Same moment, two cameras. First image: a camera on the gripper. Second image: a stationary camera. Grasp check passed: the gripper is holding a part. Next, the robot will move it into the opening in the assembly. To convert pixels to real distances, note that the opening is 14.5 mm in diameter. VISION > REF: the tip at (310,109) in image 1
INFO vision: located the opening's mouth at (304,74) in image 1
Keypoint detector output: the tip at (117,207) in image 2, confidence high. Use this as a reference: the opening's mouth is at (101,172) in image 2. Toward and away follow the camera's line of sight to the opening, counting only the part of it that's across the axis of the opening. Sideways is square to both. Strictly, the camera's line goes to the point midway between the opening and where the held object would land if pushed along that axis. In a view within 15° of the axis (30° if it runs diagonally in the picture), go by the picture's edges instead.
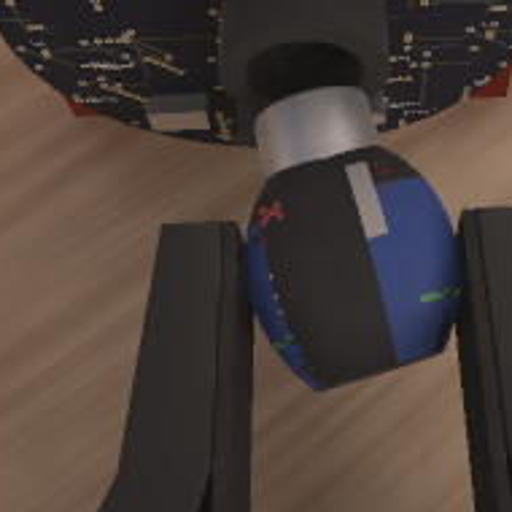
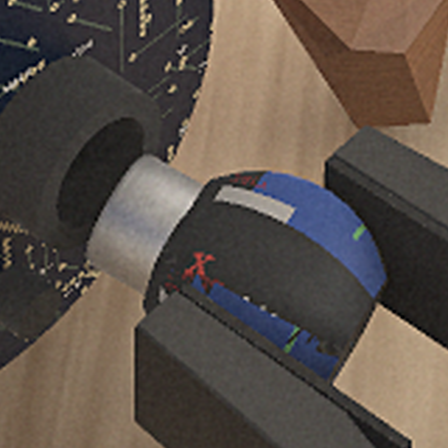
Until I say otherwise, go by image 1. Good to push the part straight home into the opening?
No. Swing the part's rear end 13 degrees left and 10 degrees towards the camera, pivoting on its tip. Move the part 1 mm left and 5 mm towards the camera. Then slide it straight in.
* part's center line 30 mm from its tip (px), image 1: (377,362)
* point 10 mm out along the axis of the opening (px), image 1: (305,150)
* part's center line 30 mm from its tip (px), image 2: (345,337)
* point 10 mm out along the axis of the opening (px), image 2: (166,218)
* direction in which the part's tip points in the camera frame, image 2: [-0.87, -0.47, 0.17]
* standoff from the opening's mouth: 2 mm
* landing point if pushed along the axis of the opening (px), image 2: (103,198)
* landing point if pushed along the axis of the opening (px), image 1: (309,94)
